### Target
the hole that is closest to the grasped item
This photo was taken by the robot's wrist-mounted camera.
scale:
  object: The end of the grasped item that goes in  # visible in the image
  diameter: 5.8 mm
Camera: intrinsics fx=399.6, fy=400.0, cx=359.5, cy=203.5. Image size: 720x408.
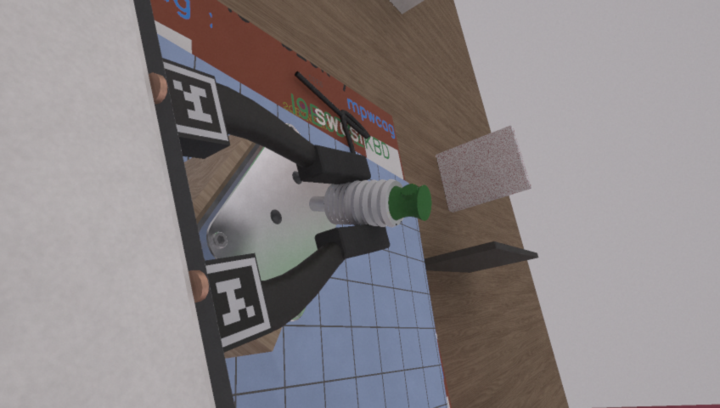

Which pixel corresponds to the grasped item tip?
(313, 203)

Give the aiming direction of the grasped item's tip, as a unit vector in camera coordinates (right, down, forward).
[-0.84, 0.01, 0.54]

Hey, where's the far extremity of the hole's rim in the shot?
(281, 214)

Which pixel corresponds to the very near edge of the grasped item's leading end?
(308, 205)

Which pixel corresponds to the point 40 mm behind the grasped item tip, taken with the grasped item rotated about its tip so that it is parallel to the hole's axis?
(403, 168)

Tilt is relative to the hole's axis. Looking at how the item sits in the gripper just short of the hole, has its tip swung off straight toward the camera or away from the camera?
Its tip has swung 4° away from the camera.

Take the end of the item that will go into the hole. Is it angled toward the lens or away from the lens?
Away from the lens

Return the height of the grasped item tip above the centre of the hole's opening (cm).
1.92 cm

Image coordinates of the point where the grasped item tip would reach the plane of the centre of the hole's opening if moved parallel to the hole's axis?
(278, 217)

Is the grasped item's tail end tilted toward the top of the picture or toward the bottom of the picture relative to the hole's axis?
Down

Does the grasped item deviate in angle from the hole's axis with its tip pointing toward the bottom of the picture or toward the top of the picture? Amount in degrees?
Up, 16°

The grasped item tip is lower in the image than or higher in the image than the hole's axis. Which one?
Lower

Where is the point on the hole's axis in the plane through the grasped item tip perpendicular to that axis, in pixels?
(311, 202)

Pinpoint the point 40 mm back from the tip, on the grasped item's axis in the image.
(407, 203)

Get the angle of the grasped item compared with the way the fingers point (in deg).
86°

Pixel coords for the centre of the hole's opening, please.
(276, 216)

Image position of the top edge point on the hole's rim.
(273, 209)
